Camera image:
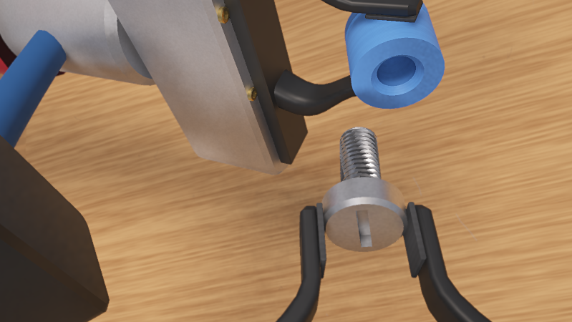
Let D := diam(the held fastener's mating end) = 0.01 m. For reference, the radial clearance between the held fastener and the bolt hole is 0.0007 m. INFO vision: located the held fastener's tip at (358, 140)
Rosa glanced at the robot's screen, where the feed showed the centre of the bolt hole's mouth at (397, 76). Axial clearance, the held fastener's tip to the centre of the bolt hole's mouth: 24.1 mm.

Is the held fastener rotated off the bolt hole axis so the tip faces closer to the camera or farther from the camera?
farther

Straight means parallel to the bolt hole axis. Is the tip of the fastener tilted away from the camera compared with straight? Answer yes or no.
yes

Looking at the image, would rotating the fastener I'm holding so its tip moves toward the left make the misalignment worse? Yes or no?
No

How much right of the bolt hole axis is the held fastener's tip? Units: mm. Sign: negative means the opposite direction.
-14

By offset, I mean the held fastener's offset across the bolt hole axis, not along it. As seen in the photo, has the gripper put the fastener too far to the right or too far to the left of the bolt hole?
It has put it too far to the left.
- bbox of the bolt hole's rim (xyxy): [377, 60, 417, 90]
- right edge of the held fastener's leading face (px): (376, 137)
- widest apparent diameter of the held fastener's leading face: 37 px
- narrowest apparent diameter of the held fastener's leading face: 27 px
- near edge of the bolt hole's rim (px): (395, 61)
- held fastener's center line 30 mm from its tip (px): (364, 229)
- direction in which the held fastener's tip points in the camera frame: [0.07, -0.72, 0.69]
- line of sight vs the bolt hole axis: 43°
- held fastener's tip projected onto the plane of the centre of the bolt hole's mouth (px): (349, 78)
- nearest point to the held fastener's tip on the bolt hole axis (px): (411, 137)
